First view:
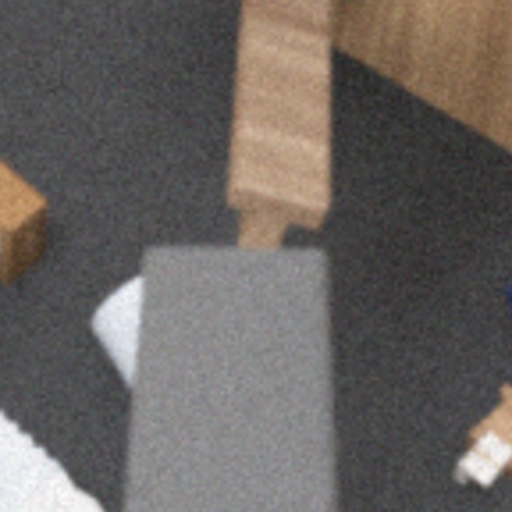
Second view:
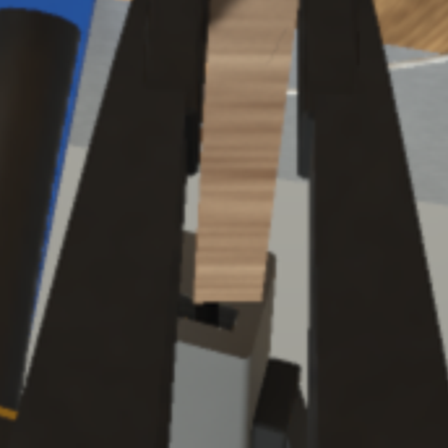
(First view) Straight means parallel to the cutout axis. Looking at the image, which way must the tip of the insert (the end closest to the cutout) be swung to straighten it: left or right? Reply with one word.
right
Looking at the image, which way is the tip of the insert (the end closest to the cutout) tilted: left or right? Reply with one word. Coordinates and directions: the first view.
left
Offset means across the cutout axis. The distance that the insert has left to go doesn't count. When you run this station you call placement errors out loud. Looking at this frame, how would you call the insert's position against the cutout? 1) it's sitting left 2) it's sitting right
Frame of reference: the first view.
2
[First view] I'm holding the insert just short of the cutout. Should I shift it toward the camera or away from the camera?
I should shift it away from the camera.
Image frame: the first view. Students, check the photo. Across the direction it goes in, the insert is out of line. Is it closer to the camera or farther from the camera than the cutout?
Closer
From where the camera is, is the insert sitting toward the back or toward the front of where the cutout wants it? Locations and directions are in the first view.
front
